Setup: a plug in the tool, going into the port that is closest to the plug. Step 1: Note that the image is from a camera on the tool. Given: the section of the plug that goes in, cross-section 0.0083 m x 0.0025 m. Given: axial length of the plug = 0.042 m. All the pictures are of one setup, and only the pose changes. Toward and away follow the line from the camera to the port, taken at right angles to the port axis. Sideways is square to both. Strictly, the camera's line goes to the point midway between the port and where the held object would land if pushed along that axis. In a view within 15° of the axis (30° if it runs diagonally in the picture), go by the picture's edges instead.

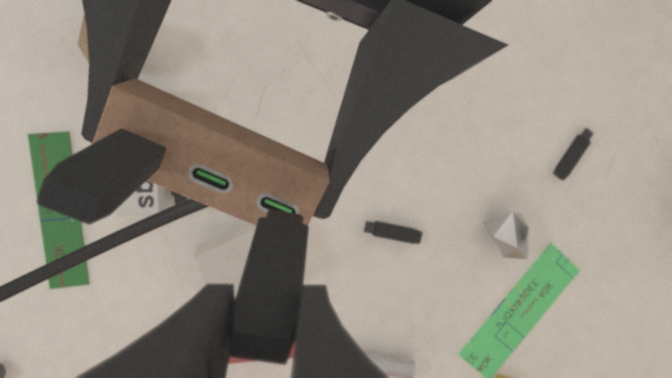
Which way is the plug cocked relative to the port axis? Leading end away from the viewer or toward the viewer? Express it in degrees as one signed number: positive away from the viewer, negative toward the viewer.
-7.5
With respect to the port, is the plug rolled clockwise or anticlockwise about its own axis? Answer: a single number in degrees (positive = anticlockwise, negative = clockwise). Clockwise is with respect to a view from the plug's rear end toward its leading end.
14.8
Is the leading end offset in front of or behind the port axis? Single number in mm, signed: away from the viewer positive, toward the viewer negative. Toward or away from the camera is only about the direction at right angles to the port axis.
0
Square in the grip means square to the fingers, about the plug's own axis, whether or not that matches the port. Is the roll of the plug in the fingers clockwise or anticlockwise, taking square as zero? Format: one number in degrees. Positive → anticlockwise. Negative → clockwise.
-10.0
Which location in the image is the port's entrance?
x=278, y=207
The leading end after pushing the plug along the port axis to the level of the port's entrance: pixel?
x=286, y=209
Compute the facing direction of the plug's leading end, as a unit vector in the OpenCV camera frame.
[0.00, -0.42, 0.91]

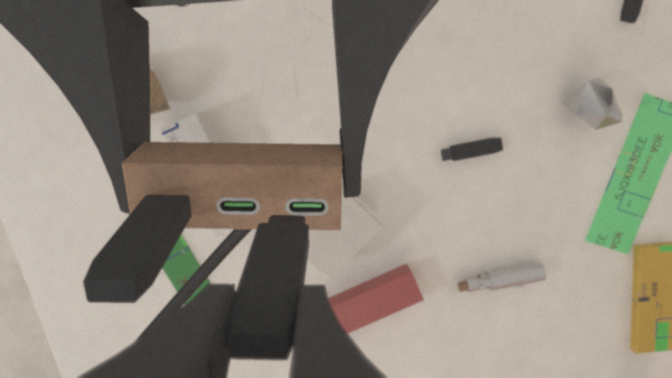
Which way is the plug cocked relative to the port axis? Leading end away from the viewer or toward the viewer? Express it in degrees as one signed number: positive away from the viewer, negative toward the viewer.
0.2
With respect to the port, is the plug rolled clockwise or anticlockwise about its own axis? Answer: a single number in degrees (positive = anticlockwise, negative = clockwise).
0.0
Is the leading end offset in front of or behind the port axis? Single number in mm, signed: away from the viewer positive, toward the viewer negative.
0
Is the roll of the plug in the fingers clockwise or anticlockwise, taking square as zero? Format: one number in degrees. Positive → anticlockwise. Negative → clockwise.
0.0
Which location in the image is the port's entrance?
x=307, y=206
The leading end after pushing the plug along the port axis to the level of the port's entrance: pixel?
x=290, y=204
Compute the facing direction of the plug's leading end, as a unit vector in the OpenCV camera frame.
[0.01, -0.39, 0.92]

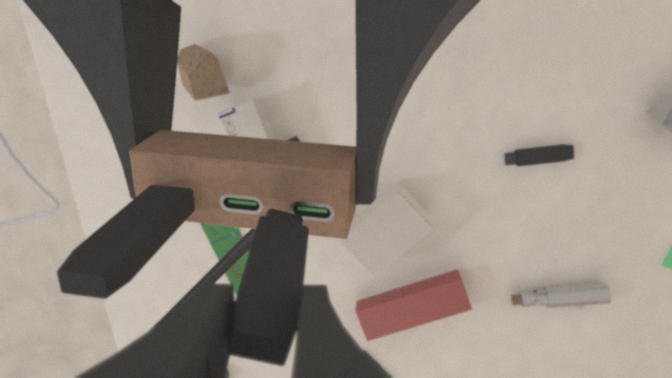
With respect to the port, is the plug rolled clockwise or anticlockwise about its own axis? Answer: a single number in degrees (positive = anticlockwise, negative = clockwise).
-13.9
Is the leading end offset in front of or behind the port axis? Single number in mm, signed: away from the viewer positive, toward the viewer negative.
3
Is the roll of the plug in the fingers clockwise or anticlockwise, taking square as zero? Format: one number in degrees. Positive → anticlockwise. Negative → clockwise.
-14.9
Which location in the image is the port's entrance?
x=311, y=211
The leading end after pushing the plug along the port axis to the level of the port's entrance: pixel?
x=287, y=212
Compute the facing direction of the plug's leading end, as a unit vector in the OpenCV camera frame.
[0.00, -0.42, 0.91]

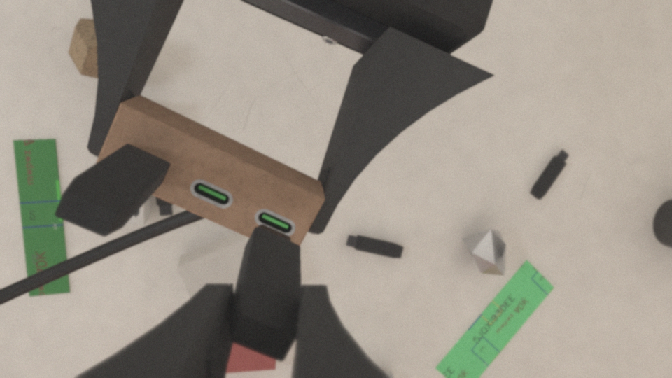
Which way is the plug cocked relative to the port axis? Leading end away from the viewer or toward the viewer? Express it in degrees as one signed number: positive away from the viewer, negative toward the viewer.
0.0
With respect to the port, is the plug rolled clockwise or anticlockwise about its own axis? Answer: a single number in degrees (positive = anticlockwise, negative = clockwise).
0.0
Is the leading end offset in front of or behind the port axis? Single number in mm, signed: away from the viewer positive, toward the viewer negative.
0
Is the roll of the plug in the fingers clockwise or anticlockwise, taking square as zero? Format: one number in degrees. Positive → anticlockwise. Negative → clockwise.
-26.7
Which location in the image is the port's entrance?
x=275, y=222
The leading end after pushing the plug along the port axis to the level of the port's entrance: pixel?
x=275, y=222
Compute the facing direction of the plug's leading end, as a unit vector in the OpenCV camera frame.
[-0.08, -0.28, 0.96]

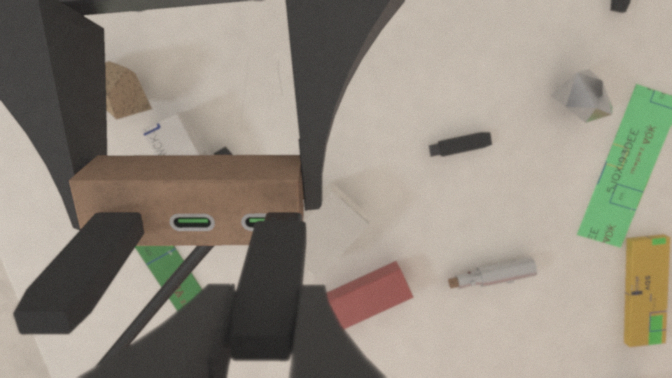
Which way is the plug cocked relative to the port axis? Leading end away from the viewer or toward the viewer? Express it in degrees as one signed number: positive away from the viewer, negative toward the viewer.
0.2
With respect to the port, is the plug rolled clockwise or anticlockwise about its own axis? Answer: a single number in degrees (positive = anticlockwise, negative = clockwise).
-0.9
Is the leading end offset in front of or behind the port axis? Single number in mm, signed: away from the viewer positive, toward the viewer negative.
-4
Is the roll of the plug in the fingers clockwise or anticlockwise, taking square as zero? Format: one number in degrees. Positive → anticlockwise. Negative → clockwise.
0.0
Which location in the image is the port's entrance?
x=263, y=222
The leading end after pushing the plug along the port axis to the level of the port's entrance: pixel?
x=285, y=211
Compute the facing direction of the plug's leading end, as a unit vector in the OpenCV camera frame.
[-0.01, -0.42, 0.91]

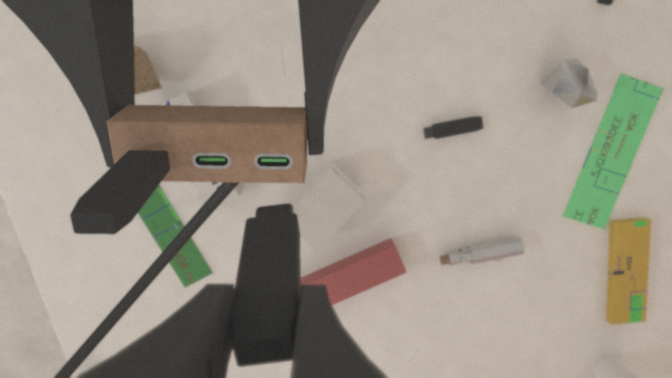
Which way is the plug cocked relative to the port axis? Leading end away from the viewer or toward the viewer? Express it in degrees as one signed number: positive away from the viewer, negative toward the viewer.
-2.2
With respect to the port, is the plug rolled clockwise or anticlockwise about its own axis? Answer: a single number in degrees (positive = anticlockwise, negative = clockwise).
6.6
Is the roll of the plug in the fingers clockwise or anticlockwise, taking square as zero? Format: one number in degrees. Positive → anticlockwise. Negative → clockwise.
6.4
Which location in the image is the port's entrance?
x=273, y=161
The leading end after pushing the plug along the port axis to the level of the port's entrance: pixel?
x=285, y=164
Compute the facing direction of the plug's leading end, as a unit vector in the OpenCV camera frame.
[-0.06, -0.47, 0.88]

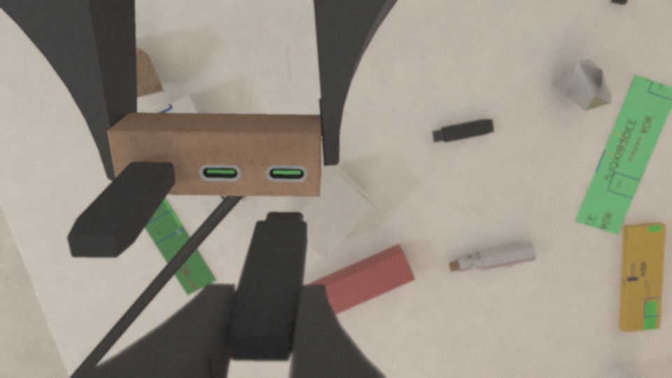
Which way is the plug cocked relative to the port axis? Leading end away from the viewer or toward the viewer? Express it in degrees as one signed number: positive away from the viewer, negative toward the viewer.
0.0
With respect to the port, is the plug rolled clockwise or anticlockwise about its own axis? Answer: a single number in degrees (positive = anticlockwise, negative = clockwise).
-0.1
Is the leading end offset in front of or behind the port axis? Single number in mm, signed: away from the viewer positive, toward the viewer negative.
3
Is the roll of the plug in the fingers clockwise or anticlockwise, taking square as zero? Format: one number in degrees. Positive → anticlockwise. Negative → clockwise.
0.0
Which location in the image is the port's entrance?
x=286, y=173
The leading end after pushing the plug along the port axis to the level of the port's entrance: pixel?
x=290, y=186
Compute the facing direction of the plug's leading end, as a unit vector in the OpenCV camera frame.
[0.00, -0.42, 0.91]

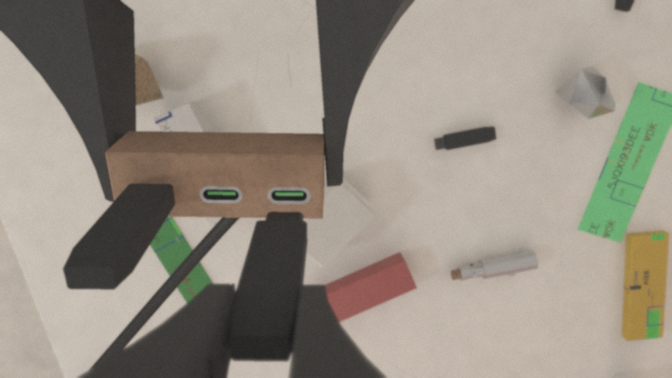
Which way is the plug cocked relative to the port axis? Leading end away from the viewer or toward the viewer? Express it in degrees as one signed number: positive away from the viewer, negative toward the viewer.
0.0
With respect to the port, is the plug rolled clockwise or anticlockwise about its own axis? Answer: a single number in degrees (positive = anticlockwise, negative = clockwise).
0.0
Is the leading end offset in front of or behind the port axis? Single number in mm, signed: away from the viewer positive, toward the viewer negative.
0
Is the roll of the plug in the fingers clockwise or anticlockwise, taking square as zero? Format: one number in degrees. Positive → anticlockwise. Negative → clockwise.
0.0
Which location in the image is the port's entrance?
x=289, y=195
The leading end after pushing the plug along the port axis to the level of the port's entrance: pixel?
x=289, y=195
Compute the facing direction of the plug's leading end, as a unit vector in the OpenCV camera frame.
[0.00, -0.42, 0.91]
